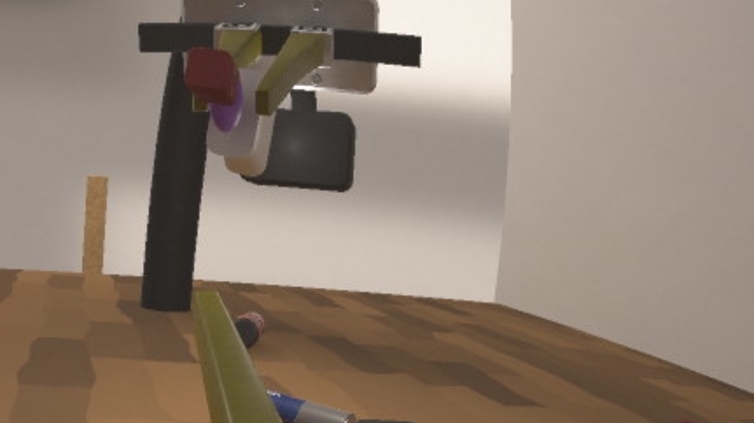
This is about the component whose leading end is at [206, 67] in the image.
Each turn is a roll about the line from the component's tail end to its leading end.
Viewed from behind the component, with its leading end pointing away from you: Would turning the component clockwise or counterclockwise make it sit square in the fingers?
Clockwise
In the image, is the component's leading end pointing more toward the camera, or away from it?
Toward
